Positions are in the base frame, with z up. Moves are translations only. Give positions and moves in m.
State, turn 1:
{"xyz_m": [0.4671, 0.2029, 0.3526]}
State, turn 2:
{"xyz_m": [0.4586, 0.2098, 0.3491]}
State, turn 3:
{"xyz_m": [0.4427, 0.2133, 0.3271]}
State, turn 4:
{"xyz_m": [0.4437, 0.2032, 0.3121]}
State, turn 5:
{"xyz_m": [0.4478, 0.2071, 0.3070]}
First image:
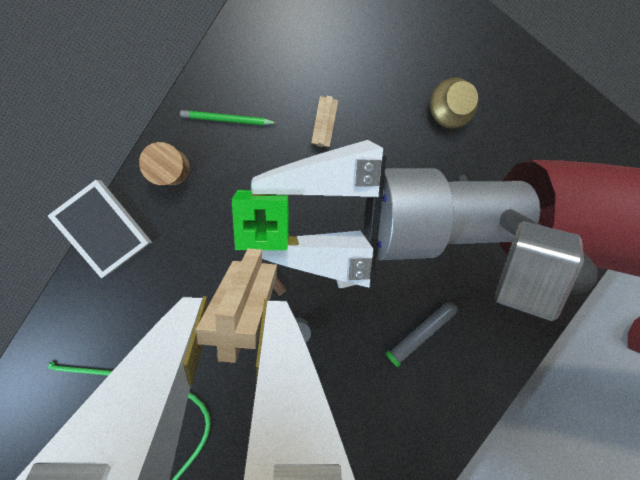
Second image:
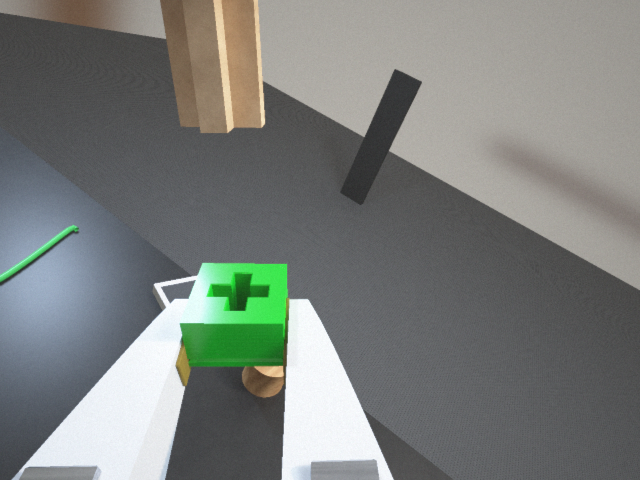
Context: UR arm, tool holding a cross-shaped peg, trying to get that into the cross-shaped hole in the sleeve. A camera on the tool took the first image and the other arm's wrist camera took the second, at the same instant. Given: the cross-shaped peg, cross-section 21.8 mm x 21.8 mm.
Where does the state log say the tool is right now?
[0.4478, 0.2071, 0.3070]

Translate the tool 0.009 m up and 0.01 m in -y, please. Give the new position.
[0.4478, 0.1971, 0.3160]

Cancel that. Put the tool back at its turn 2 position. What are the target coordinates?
[0.4586, 0.2098, 0.3491]
